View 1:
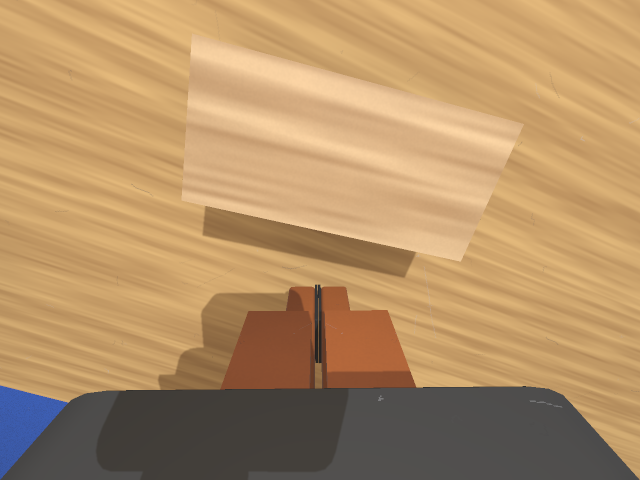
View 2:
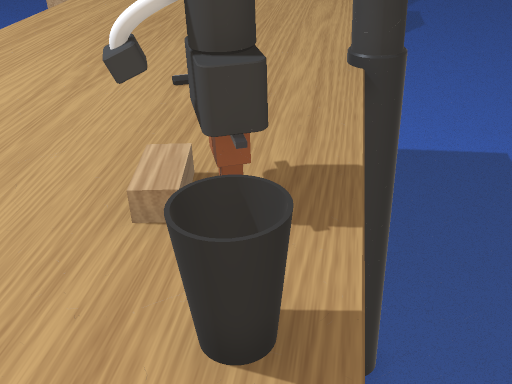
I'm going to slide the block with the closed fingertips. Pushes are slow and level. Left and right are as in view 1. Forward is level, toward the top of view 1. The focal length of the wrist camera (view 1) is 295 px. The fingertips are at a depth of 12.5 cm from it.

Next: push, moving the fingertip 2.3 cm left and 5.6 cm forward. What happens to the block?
It slides, and turns clockwise by about 25° (seen from above).
